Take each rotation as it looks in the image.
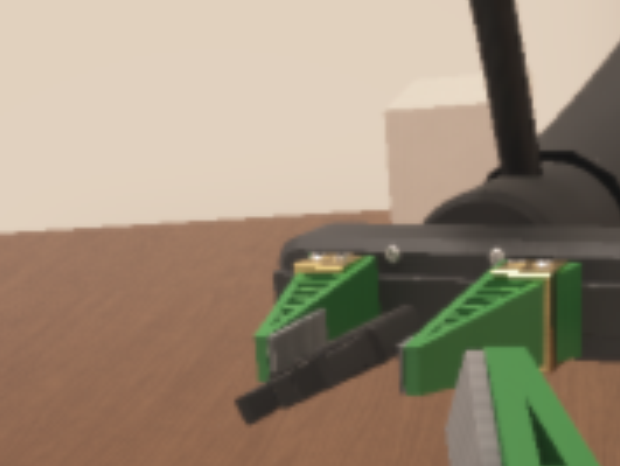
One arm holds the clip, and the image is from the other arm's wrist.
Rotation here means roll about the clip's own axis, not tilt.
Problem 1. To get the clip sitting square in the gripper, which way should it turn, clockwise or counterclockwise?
clockwise
